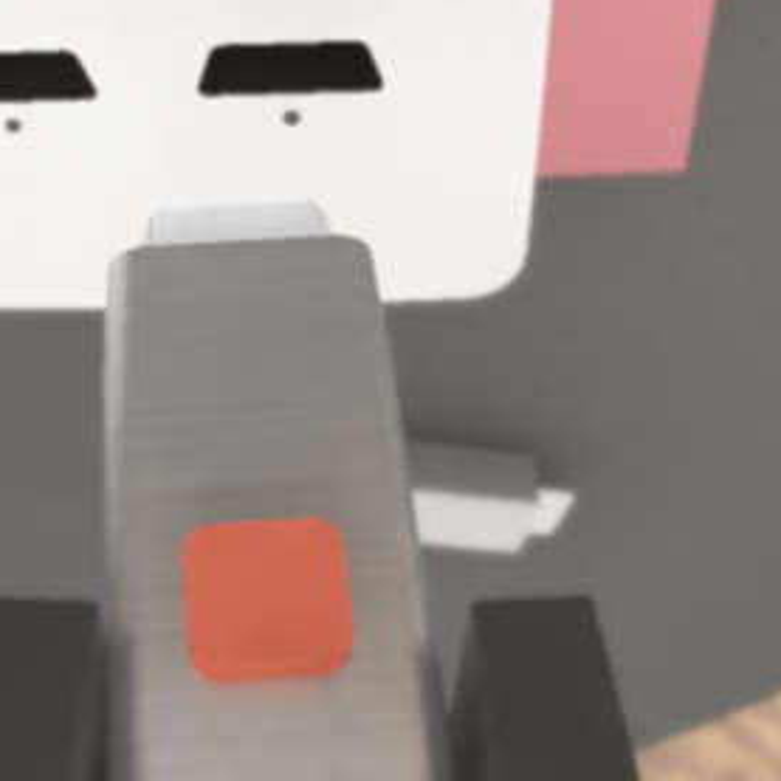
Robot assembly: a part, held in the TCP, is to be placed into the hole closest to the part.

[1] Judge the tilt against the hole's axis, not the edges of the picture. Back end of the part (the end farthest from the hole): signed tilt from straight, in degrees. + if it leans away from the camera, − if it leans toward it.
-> 6°

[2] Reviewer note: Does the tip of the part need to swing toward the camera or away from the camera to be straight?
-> The tip needs to swing 6° away from the camera.

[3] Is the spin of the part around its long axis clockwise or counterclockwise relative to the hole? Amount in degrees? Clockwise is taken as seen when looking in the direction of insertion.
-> clockwise, 1 deg

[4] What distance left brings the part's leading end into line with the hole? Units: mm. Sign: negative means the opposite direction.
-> -5

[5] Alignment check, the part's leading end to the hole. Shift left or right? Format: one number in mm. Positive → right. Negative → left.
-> 5

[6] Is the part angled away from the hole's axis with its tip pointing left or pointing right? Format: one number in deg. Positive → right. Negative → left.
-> -4

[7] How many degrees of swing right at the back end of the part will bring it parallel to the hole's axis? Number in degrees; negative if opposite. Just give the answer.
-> -4
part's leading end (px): (236, 225)
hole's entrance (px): (289, 68)
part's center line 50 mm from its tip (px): (277, 756)
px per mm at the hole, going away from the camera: 7.8
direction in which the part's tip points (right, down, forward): [-0.08, -0.67, 0.74]
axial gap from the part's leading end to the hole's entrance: 24 mm
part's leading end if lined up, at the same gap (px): (291, 219)
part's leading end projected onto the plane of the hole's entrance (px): (242, 74)
